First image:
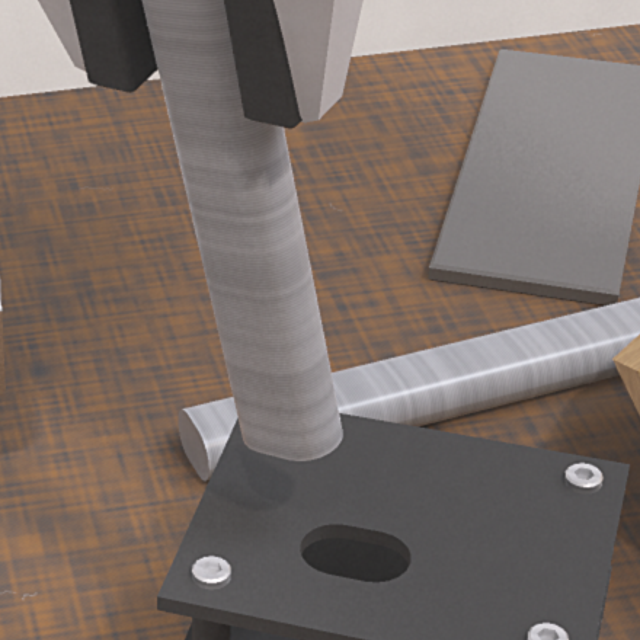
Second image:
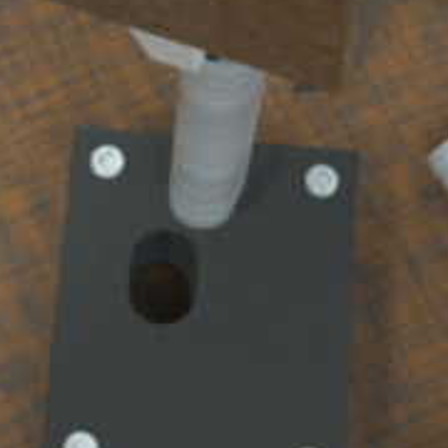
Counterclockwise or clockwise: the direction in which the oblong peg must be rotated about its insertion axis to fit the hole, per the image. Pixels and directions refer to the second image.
counterclockwise
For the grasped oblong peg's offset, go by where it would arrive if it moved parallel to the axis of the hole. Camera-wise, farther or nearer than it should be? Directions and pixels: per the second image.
Farther
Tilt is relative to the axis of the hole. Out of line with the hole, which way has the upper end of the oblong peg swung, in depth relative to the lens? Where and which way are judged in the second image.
Away from the lens
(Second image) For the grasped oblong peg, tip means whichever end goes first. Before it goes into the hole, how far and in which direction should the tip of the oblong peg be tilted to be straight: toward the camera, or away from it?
11° away from the camera
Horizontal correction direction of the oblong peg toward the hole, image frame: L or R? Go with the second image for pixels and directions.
L
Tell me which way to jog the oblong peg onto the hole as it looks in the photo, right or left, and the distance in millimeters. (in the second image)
Left, 3.7 millimeters
